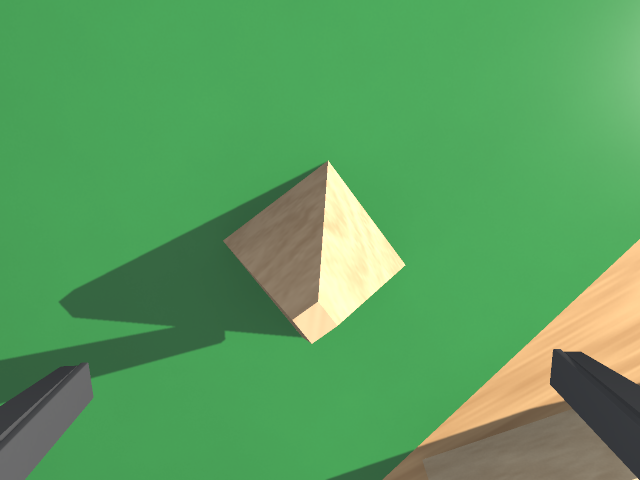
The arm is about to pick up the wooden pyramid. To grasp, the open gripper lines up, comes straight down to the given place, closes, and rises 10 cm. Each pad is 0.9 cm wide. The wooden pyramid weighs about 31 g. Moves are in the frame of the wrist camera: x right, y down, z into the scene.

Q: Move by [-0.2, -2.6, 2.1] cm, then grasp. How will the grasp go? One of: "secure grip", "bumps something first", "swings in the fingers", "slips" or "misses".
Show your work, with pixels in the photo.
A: Open fingertips: [122, 257] and [502, 246]
Their height above the table: 3.9 cm
Way in: clear.
The fingers overlap it by 1.9 cm from their tips.
They meet a corner or a slope.
That's too steep for friction to hold.
Answer: slips

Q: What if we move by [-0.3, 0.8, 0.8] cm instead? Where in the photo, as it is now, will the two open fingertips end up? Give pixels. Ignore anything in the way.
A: [97, 402] and [522, 390]
